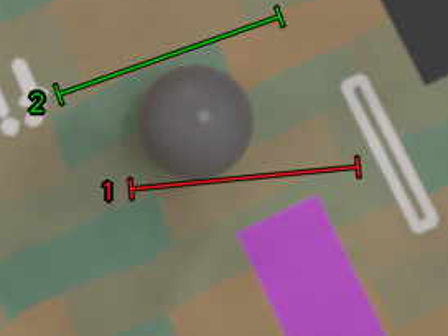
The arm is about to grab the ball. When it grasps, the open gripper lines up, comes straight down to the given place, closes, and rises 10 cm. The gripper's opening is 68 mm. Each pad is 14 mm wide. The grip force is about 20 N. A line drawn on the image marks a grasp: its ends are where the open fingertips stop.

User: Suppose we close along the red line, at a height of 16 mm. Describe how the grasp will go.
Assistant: A finger catches its edge, and pushes it aside.
